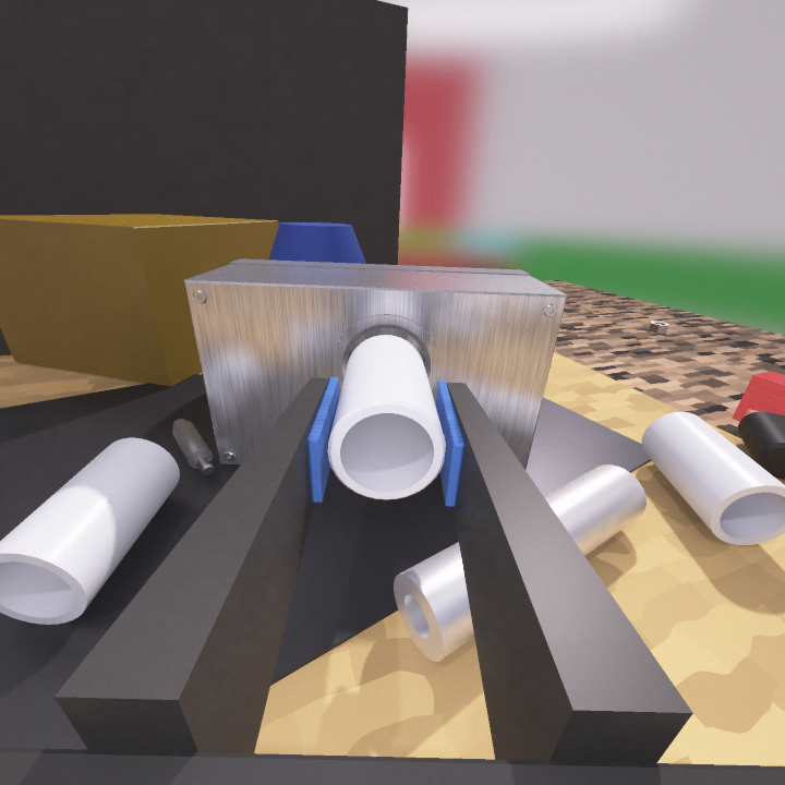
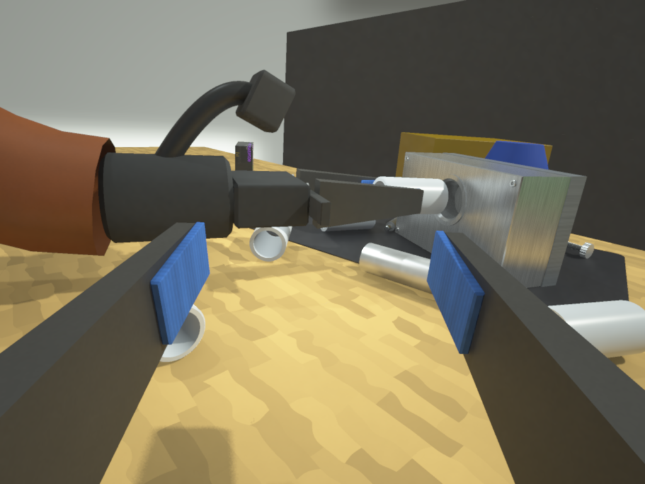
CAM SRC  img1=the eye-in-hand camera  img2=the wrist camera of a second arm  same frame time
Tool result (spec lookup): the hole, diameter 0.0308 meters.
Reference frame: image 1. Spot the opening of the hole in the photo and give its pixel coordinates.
(386, 367)

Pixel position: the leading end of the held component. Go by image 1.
(385, 372)

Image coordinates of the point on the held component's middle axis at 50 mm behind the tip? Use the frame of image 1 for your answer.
(387, 448)

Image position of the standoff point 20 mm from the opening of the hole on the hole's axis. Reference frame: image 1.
(385, 390)

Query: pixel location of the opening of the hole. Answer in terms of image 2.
(447, 200)

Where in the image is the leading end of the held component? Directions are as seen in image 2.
(436, 196)

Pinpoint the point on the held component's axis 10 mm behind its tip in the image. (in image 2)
(425, 196)

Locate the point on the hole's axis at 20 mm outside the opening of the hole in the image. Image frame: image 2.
(426, 200)

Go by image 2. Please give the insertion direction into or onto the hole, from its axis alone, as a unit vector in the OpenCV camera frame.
[0.94, -0.05, 0.35]

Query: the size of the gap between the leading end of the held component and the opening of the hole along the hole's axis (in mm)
11.4 mm

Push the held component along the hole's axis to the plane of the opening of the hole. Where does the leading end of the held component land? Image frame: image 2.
(448, 196)

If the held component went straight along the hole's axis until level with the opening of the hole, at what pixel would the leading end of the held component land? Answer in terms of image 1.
(386, 360)

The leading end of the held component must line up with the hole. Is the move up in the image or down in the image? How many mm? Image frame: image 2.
down, 2.8 mm

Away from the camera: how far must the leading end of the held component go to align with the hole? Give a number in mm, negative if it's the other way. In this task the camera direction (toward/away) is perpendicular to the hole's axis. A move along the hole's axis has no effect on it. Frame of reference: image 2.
+0.5

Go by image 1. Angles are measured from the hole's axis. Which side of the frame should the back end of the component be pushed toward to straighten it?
Left

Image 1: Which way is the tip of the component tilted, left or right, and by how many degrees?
Left, 2 degrees
